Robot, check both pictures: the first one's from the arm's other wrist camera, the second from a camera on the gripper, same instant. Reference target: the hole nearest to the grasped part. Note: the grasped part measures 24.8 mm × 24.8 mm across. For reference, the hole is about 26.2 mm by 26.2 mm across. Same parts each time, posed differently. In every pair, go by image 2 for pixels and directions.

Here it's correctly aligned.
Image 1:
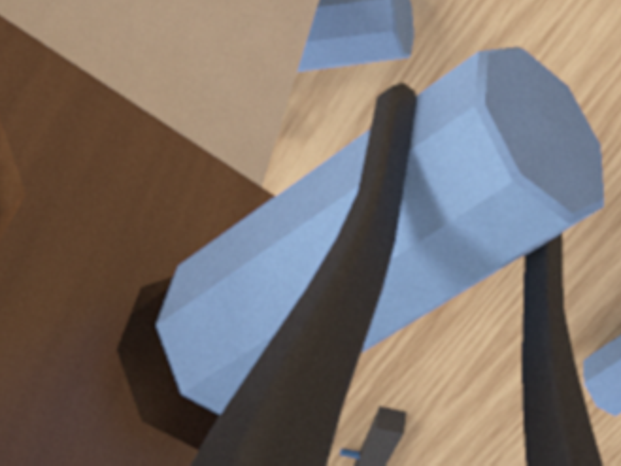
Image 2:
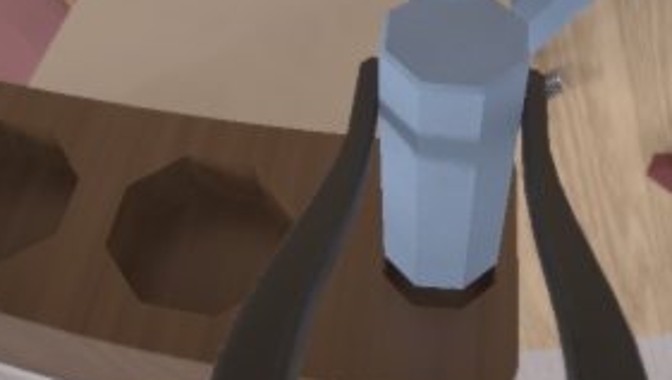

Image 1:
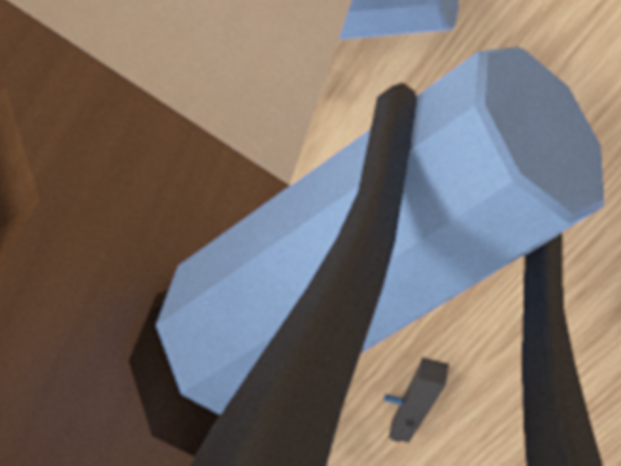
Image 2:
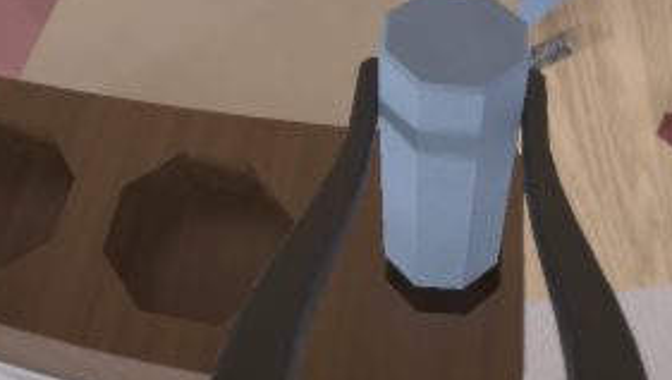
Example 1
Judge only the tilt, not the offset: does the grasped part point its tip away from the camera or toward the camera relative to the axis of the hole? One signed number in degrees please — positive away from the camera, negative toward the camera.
-5.3

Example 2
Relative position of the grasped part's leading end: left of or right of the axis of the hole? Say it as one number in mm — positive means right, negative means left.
-0.8

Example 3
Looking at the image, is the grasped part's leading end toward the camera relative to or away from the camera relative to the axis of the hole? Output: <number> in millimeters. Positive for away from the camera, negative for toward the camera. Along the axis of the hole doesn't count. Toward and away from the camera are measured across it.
3.3
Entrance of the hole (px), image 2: [444, 261]

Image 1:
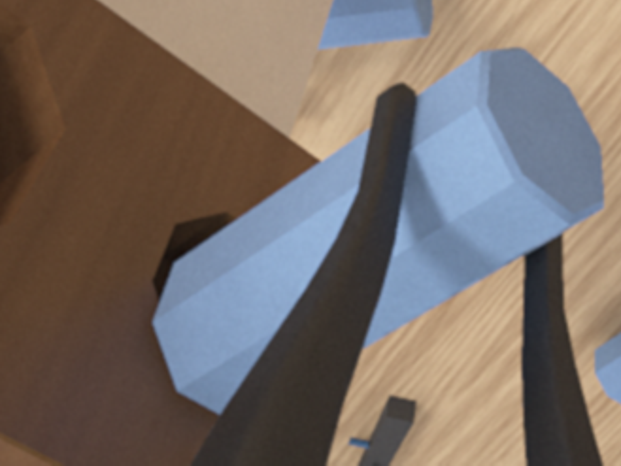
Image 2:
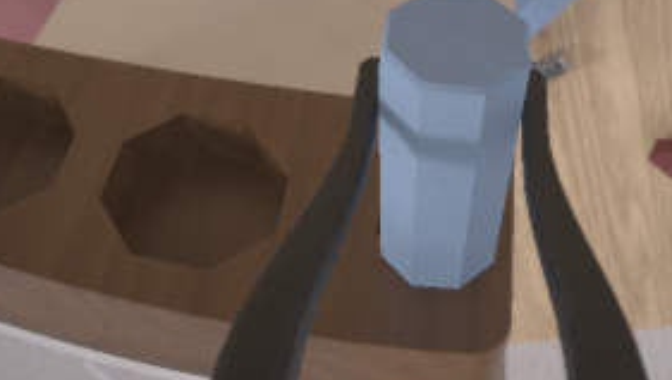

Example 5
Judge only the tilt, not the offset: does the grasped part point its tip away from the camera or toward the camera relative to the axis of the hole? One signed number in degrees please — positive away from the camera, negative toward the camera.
0.0

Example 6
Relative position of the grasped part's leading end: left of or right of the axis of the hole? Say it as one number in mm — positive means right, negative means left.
0.9

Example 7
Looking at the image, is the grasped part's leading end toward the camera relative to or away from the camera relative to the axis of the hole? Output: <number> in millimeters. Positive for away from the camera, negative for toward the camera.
-6.8
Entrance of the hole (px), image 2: [435, 218]

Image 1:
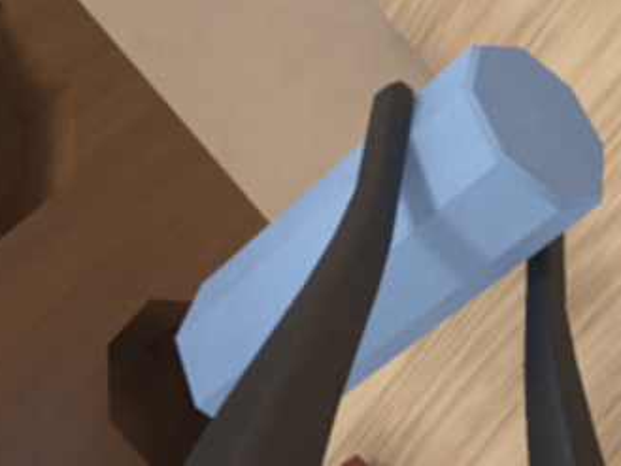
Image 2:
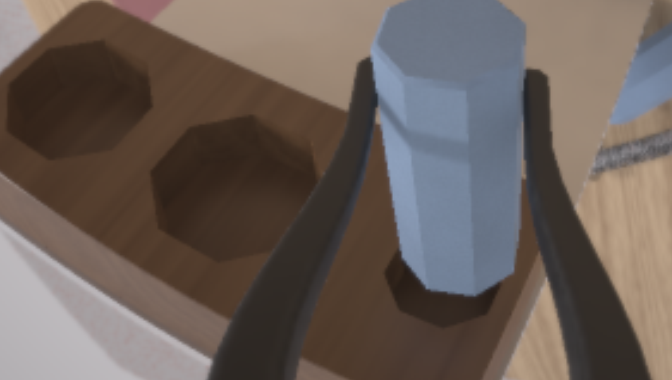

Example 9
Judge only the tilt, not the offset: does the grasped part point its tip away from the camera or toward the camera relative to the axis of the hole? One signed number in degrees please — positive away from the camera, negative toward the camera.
-1.5

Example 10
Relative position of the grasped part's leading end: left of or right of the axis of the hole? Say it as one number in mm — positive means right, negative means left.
3.4

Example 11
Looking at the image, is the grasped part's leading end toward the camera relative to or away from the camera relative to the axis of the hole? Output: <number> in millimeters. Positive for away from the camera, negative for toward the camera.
1.0
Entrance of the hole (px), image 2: [443, 276]
